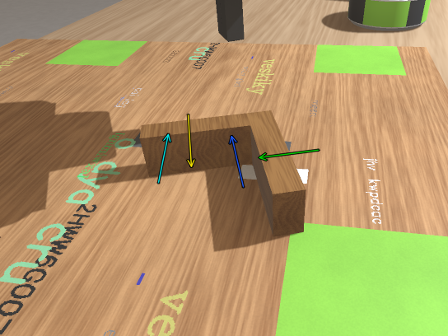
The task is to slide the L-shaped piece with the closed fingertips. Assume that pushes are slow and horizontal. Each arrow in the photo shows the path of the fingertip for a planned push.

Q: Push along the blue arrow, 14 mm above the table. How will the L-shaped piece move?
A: It slides along with almost no turn.

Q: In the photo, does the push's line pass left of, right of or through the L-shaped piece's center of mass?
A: Through it

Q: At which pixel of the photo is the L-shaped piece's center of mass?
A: (237, 156)

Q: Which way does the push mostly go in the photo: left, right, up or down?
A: up

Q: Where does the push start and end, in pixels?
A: From (243, 186) to (231, 136)
